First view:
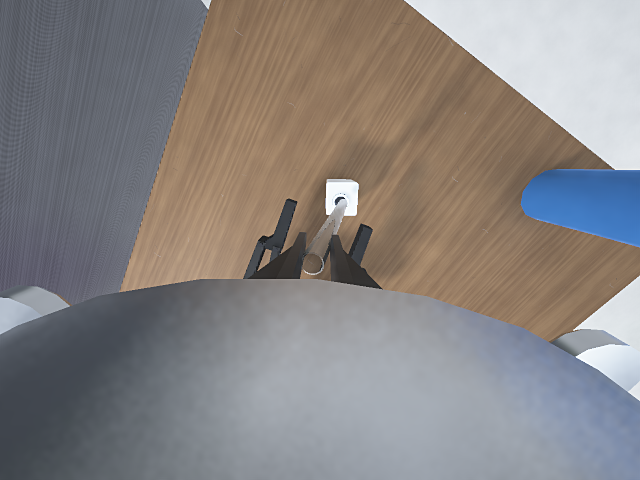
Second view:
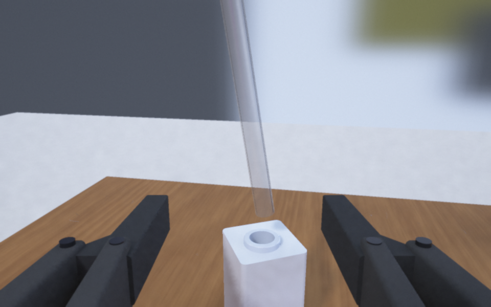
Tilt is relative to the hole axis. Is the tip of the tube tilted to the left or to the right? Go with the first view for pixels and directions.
The tip is tilted to the right.
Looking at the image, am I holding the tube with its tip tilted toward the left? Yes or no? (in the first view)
No
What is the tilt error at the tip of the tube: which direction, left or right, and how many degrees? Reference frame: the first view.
Right, 9°
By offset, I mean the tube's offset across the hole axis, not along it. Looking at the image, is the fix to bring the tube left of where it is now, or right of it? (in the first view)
The fix is to bring it left.
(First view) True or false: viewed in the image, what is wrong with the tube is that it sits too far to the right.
True
